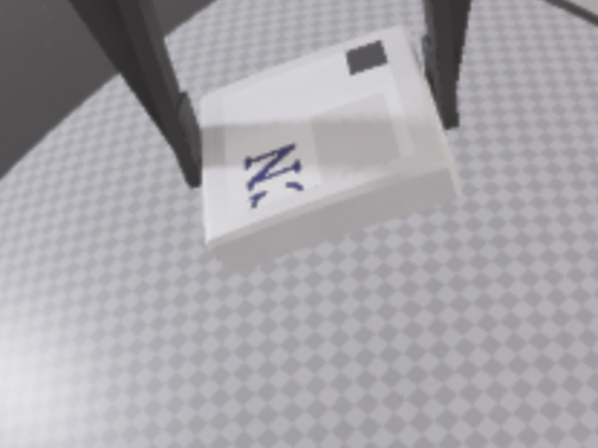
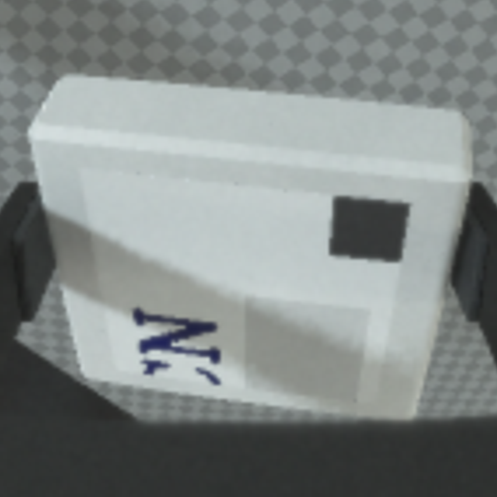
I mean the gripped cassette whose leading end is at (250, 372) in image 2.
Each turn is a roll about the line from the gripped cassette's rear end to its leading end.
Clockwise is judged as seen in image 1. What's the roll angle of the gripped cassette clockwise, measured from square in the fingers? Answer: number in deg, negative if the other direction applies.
-9
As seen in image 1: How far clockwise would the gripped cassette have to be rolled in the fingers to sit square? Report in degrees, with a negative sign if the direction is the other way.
9
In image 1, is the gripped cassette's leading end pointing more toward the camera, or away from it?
toward
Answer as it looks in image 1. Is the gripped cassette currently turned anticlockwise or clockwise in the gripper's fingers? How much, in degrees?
anticlockwise, 9°
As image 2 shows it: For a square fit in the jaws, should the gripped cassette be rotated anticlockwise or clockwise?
anticlockwise
